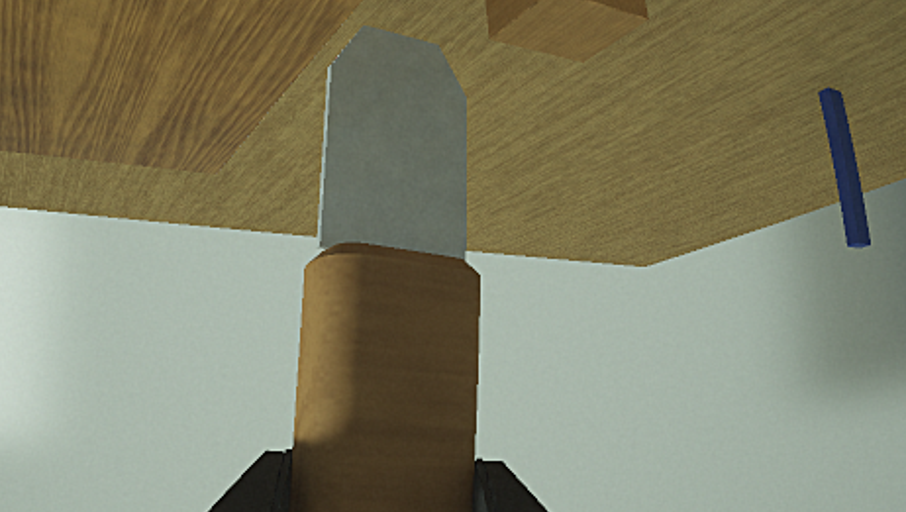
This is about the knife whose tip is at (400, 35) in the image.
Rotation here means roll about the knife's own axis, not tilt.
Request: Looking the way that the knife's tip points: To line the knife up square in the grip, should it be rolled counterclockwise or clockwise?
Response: counterclockwise

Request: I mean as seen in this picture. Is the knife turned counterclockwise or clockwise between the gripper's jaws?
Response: clockwise

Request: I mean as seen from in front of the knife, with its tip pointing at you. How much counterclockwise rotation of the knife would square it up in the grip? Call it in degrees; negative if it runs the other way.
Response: -24.2

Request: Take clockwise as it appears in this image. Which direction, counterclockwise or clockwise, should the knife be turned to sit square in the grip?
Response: counterclockwise
